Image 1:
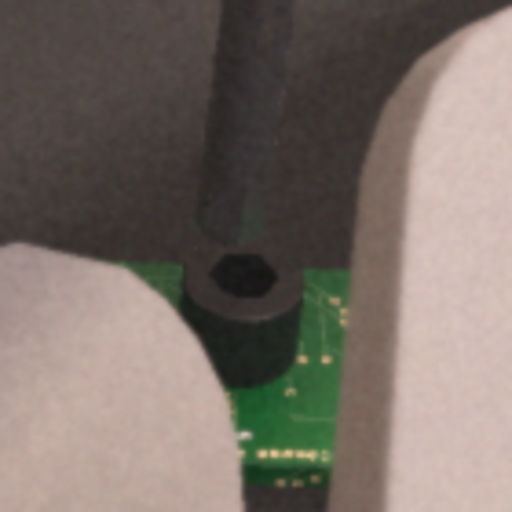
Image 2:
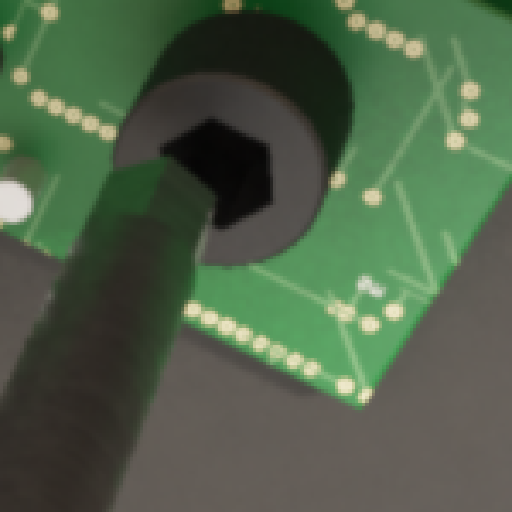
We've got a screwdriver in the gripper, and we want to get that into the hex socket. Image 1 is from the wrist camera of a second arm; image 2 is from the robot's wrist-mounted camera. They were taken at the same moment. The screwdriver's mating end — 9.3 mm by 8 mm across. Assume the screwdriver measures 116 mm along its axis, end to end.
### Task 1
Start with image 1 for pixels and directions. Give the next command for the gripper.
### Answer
Swing the screwdriver's tail end 2.1° to the near side, pivoting on its tip. Turn it 16.6° counterclockwise, as seen from its tail end. Move the screwdriver 3 mm right. Then guide it straight in.
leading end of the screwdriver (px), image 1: (227, 228)
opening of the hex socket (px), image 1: (244, 275)
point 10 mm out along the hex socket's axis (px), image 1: (250, 216)
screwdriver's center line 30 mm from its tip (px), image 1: (253, 38)
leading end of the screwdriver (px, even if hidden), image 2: (158, 207)
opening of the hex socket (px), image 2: (216, 174)
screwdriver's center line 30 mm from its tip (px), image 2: (68, 420)
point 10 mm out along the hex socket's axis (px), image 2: (187, 237)
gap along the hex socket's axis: 8 mm
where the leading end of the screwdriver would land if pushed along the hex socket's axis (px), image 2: (182, 158)
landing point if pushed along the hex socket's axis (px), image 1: (222, 274)
